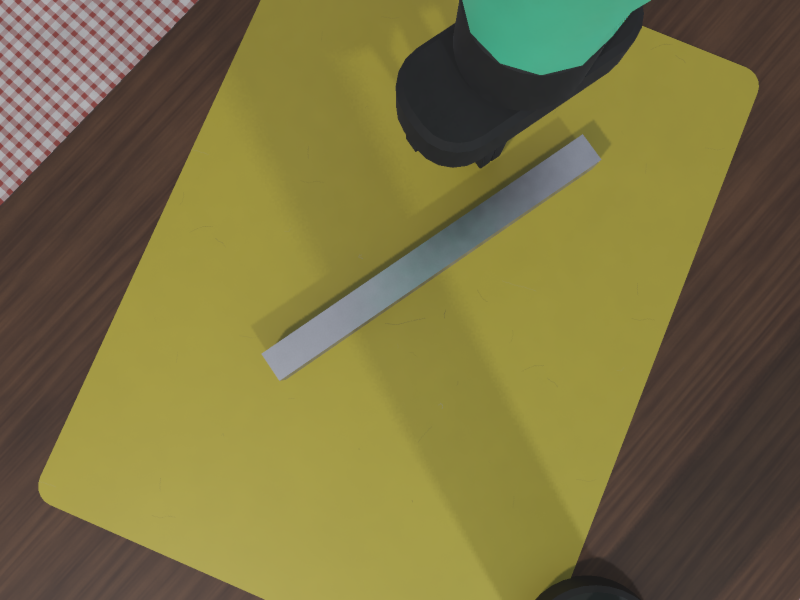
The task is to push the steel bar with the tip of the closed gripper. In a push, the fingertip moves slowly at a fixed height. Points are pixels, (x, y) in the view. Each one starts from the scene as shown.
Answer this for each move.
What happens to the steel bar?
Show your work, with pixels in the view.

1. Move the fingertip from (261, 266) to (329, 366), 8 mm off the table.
Center of mass: (432, 258)
Looking along the push, its line passes 92 mm right of the center of mass.
Pushing on the right turns it counterclockwise.
Answer: It slides, and turns counterclockwise by about 15° (seen from above).

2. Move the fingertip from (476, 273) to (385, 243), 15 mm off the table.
Center of mass: (432, 258)
Looking along the push, its line passes 1 mm left of the center of mass.
That leaves almost no lever to turn it.
Answer: It slides along with almost no turn.

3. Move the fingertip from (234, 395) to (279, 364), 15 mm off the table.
Center of mass: (432, 258)
Looking along the push, its line passes 1 mm right of the center of mass.
That leaves almost no lever to turn it.
Answer: It slides along with almost no turn.
